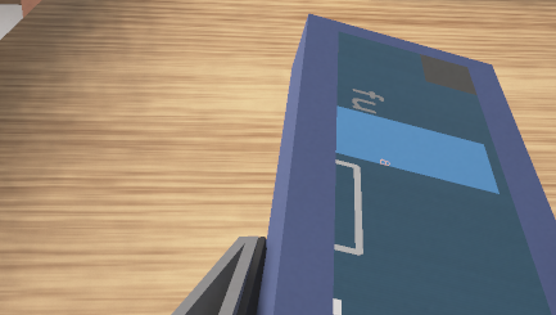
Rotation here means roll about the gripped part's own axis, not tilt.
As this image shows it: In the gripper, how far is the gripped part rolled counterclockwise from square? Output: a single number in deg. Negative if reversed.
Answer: -18
